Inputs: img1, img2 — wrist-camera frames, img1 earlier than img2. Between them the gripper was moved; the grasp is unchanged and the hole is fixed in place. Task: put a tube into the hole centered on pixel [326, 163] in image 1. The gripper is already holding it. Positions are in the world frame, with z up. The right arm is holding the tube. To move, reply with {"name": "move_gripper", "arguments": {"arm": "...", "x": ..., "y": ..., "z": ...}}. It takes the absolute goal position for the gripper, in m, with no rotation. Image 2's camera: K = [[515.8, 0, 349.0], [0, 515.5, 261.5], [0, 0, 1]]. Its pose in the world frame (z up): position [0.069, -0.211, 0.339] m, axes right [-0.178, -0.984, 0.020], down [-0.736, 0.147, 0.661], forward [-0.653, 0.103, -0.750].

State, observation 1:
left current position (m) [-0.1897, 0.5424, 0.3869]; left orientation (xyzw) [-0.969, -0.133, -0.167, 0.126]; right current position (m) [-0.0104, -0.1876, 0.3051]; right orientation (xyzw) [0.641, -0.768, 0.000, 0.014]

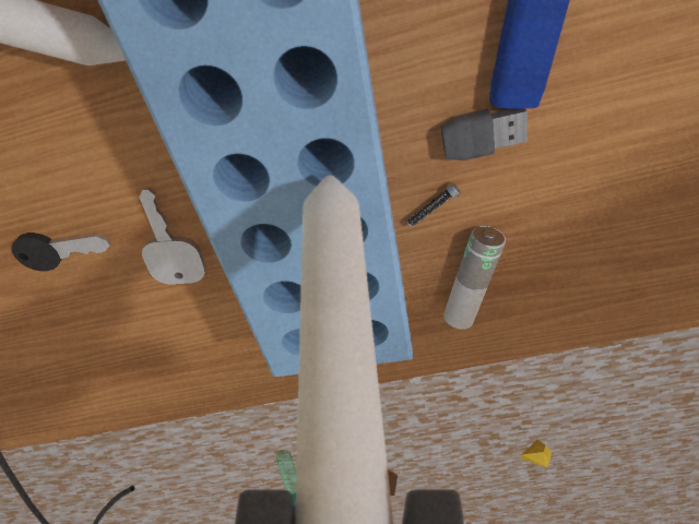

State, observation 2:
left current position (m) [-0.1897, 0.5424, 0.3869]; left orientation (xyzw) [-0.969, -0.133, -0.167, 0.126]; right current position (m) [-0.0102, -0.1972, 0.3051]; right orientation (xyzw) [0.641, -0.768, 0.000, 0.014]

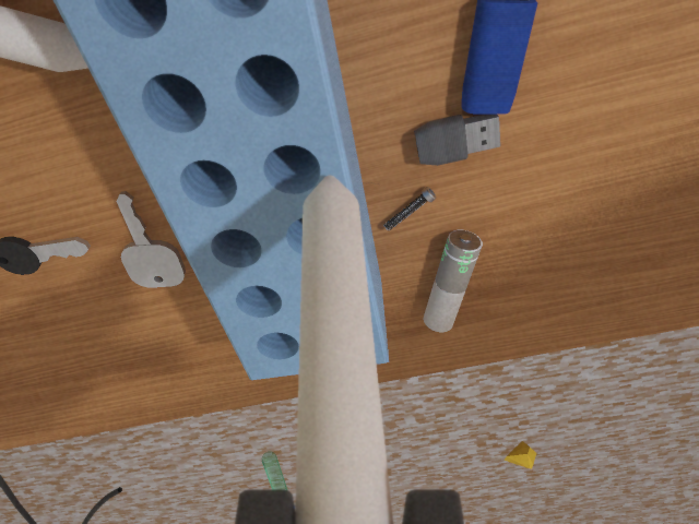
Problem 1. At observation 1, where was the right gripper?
[-0.0104, -0.1876, 0.3051]
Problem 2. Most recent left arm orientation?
[-0.969, -0.133, -0.167, 0.126]
